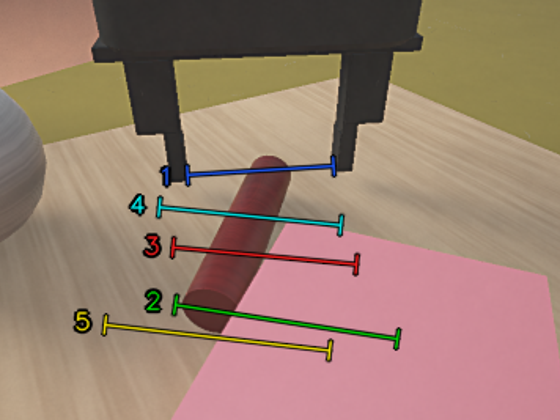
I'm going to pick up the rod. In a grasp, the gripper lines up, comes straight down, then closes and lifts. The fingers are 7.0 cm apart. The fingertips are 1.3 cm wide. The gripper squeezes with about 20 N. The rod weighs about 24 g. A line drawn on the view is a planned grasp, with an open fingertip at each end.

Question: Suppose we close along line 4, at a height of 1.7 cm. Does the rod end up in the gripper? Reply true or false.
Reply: false
